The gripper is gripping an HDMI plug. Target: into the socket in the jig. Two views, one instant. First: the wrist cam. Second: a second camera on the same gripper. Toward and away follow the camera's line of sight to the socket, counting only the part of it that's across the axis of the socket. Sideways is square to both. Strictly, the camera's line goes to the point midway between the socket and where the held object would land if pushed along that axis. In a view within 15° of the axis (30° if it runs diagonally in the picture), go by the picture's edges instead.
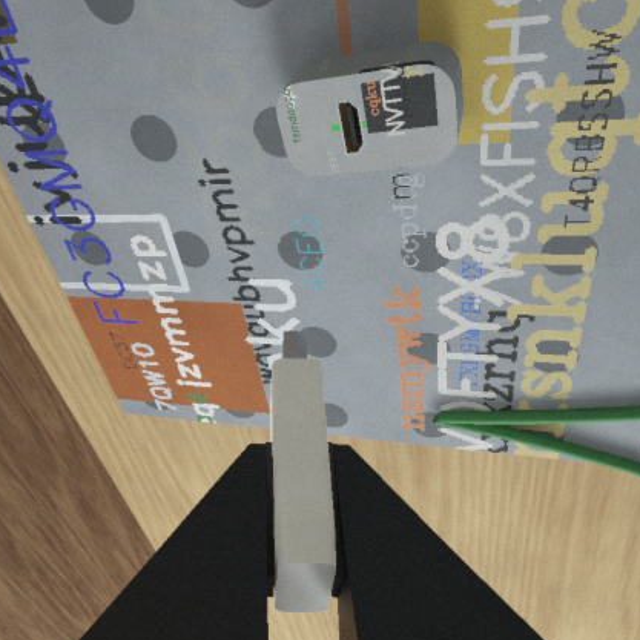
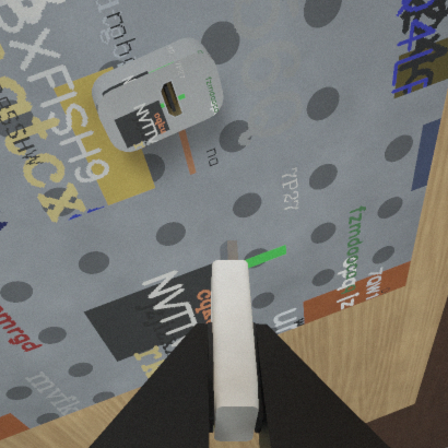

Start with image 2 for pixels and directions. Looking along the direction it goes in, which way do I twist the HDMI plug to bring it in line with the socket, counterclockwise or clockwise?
Twist it 16° counterclockwise.
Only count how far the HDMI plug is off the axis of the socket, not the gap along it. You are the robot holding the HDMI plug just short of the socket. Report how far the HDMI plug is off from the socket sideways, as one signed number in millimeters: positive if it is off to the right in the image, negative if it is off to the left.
-6.8 mm
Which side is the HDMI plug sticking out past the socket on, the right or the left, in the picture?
left
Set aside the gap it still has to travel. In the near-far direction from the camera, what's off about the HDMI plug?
It's too near the camera.
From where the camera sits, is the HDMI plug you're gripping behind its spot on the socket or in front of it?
In front
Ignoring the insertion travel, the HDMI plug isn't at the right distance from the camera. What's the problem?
It's too close to the camera.
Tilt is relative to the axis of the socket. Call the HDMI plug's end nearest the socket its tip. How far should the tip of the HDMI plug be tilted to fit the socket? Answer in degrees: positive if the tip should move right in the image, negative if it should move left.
-16°
